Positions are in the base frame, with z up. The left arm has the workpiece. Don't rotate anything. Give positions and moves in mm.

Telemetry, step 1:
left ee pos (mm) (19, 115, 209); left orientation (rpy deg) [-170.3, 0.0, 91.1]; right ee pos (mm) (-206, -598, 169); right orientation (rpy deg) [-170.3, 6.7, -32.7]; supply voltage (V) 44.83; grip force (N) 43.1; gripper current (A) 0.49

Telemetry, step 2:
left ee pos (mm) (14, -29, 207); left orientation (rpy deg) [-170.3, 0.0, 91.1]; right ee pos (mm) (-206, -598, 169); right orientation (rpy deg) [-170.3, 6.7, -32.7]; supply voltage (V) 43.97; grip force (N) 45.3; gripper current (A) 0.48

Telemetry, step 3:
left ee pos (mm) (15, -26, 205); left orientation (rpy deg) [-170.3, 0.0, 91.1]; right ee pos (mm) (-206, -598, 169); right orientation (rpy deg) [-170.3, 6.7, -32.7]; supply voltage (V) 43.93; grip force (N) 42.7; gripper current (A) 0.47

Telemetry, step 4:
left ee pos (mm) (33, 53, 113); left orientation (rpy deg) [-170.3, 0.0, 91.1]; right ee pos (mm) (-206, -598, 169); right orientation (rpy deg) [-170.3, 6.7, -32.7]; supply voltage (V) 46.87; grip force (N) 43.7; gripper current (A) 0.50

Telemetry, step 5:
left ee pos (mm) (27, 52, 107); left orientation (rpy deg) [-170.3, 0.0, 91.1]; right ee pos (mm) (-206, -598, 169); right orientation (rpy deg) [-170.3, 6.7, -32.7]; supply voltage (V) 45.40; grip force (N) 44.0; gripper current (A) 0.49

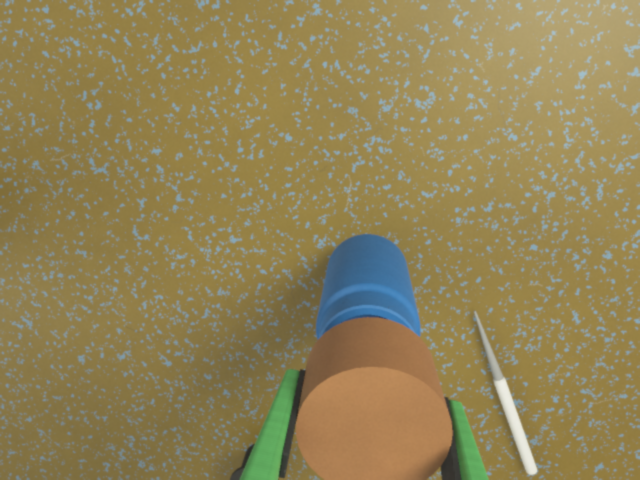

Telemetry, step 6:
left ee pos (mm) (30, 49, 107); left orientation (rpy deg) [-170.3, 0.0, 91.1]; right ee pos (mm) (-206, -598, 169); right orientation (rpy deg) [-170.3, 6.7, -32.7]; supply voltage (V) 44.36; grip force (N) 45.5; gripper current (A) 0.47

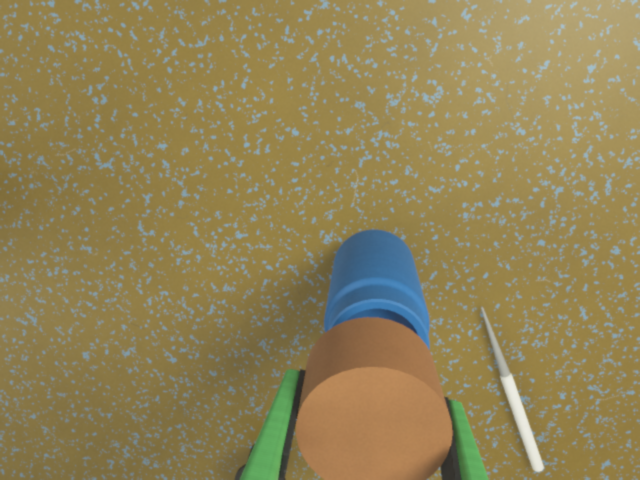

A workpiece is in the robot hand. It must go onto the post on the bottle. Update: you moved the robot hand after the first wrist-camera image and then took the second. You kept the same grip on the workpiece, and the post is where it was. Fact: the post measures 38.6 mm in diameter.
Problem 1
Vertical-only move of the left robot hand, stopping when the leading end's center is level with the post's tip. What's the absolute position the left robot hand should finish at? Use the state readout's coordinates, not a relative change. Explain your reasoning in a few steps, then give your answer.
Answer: Now at (30, 49, 107)
Move by (0, 0, -18)
x: 30 + 0 = 30
y: 49 + 0 = 49
z: 107 - 18 = 89
So: (30, 49, 89)
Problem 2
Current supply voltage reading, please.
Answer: 44.36 V
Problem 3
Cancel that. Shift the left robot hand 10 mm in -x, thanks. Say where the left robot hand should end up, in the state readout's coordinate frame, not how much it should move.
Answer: (20, 49, 107)
